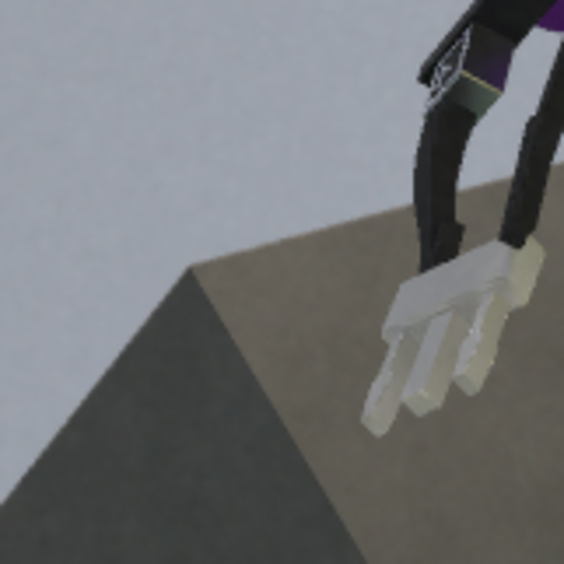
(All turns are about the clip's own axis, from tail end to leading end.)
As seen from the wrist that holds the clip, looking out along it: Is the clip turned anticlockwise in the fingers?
Yes

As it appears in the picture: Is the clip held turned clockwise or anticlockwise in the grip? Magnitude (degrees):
19 degrees clockwise

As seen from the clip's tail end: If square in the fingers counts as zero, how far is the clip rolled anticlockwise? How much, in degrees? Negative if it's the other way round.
19
